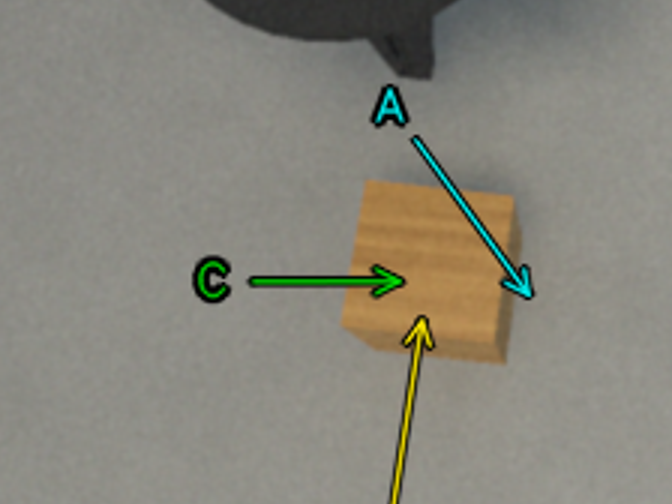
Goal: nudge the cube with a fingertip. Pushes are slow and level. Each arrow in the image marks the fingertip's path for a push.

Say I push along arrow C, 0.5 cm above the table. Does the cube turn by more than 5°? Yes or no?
No
